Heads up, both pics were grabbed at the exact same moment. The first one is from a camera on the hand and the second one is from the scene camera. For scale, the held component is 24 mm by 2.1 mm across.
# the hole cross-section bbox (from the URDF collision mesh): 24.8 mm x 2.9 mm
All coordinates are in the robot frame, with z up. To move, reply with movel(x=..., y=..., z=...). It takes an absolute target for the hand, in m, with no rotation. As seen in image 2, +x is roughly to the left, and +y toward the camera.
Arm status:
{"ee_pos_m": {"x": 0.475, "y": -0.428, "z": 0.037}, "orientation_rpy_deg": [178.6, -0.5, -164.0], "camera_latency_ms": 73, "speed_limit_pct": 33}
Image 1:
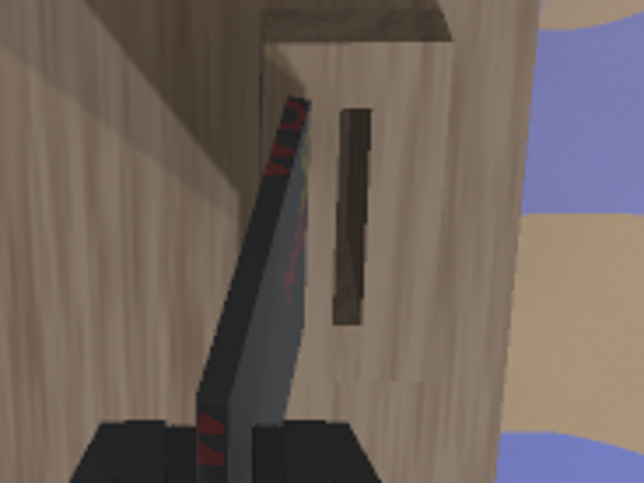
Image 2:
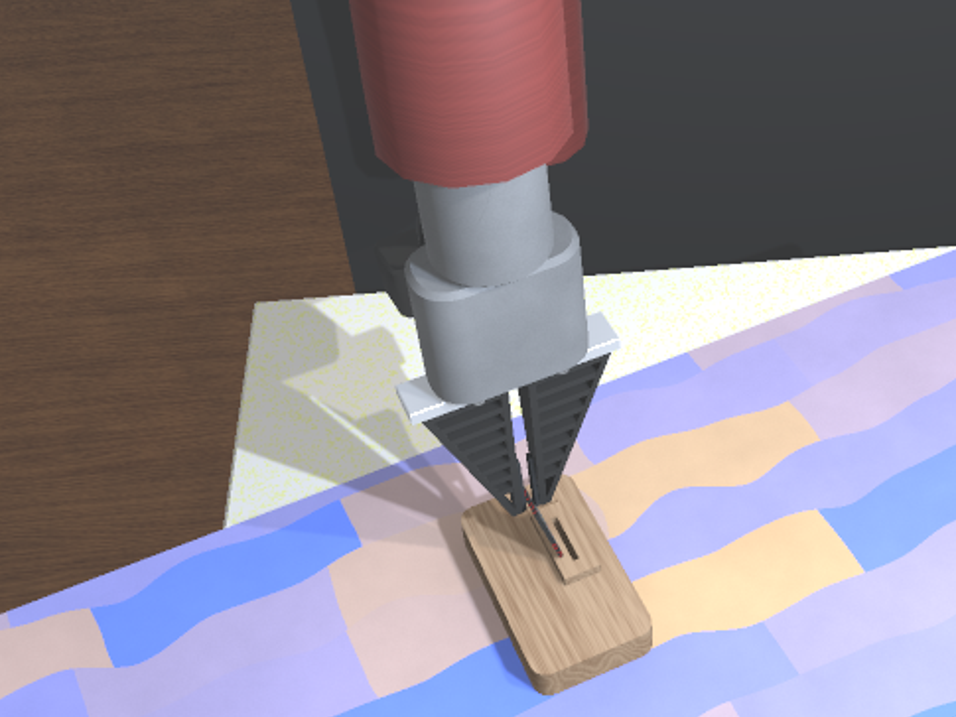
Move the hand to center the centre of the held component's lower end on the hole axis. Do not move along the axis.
movel(x=0.469, y=-0.427, z=0.037)
